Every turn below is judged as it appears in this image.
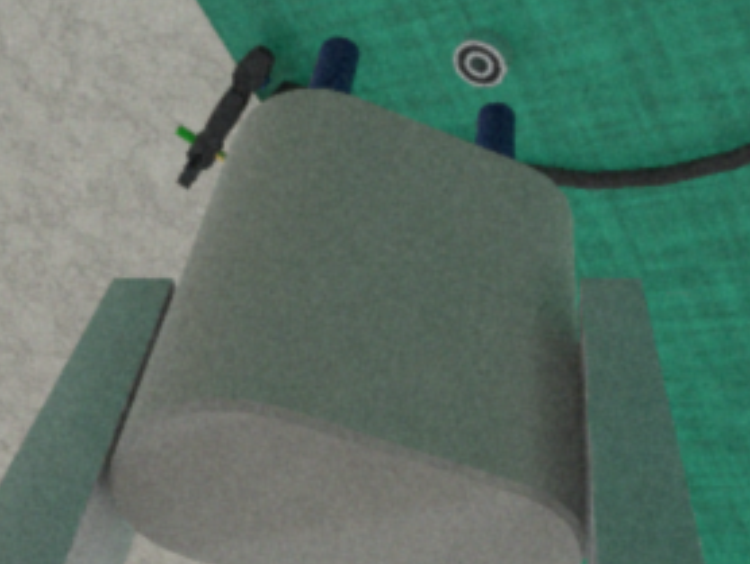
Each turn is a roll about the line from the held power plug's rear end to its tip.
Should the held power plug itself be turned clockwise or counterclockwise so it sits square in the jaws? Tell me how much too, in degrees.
Counterclockwise, 28°
